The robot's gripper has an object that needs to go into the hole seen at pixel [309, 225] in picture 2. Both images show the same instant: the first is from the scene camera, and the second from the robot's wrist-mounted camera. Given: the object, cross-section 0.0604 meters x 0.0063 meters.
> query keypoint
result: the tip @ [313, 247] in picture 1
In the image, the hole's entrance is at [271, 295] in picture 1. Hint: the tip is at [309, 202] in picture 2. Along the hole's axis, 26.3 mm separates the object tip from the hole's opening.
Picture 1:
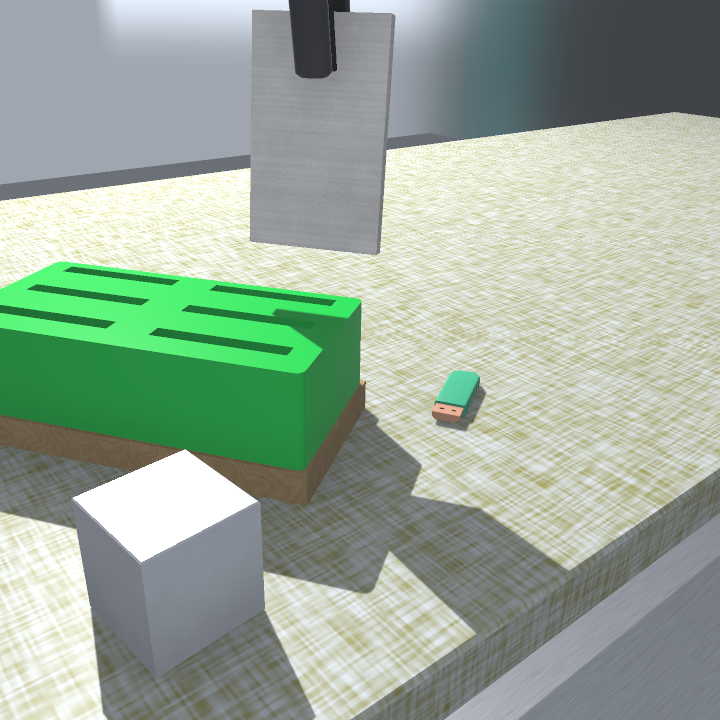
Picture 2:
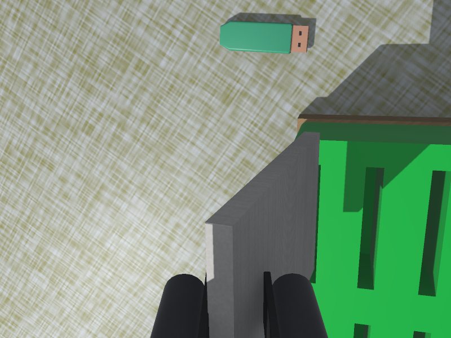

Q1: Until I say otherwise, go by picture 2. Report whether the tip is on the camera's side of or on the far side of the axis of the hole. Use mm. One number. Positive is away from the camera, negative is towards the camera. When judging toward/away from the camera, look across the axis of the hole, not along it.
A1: -21.6
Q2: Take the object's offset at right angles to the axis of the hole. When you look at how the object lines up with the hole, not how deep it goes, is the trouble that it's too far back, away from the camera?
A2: No
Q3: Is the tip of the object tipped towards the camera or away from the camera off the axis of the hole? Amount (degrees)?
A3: Towards, 1 degree
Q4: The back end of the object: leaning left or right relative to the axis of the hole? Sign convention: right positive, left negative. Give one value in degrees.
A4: -8
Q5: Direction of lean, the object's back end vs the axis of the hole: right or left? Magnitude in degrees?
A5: Left, 8 degrees
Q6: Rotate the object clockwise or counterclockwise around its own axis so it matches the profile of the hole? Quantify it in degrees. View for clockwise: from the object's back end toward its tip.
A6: 0 degrees
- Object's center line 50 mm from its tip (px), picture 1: [318, 132]
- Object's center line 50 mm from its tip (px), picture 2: [277, 255]
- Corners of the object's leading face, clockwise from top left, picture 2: [304, 131], [320, 132], [314, 268], [299, 266]
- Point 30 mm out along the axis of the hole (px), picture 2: [304, 253]
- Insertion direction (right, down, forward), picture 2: [0.24, -0.28, 0.93]
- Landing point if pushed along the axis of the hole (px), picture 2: [313, 183]
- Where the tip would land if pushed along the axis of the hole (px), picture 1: [314, 301]
